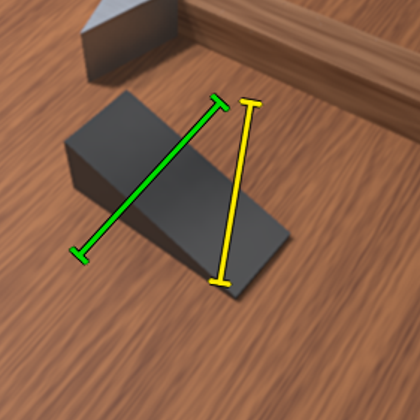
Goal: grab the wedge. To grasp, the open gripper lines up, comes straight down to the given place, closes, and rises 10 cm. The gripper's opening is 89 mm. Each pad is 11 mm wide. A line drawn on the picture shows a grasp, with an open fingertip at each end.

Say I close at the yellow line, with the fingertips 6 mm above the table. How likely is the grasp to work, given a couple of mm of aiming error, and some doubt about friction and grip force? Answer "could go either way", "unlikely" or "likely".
unlikely
